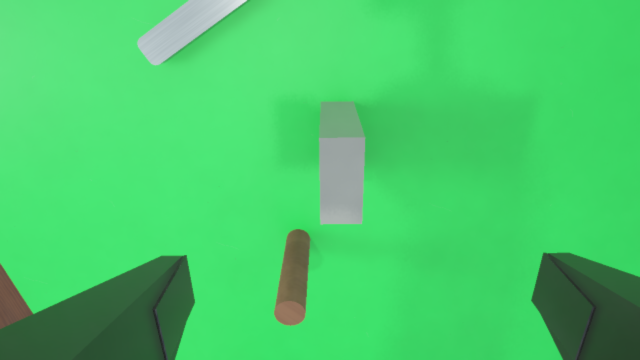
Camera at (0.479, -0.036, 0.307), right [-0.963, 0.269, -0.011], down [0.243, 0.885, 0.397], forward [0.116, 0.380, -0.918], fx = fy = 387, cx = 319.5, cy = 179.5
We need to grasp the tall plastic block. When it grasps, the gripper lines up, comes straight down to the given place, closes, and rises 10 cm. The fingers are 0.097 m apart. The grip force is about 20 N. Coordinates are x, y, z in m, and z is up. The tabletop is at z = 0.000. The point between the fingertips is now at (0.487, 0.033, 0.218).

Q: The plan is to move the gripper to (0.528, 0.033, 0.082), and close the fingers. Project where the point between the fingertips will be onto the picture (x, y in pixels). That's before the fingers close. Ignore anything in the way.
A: (277, 152)

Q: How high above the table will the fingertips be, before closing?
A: 0.082 m

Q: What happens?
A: A finger hits the tall plastic block on the way in.

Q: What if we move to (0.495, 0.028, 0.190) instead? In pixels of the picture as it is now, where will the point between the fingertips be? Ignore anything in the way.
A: (329, 221)

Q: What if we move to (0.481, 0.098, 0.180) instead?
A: (400, 336)

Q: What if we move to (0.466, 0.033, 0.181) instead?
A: (408, 201)
